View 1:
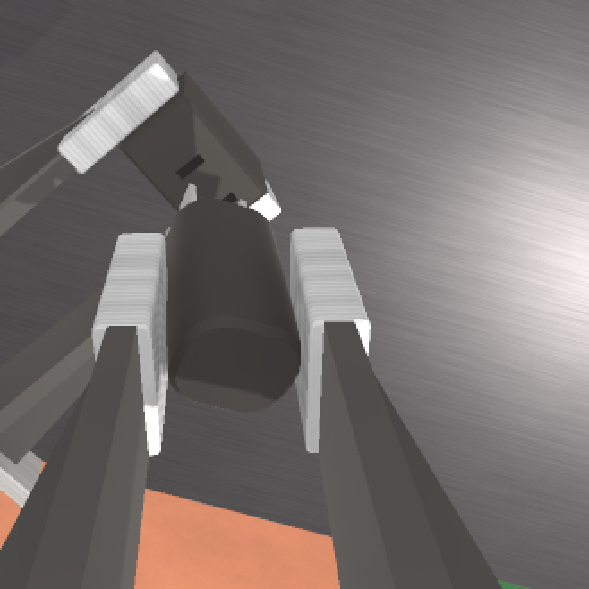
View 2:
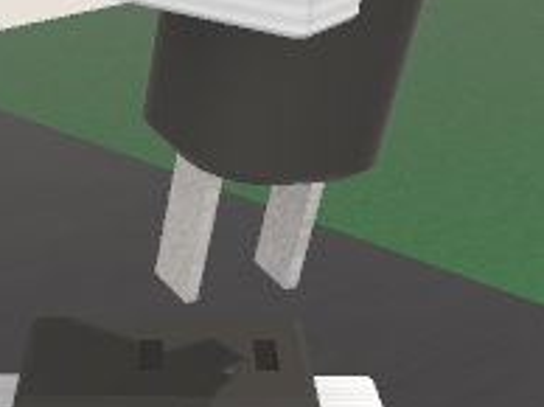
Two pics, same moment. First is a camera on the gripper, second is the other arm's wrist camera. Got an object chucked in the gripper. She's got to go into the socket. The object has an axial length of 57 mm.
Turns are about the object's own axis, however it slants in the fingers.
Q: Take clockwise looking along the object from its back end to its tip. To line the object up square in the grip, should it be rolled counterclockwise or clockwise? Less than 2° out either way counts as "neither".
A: counterclockwise
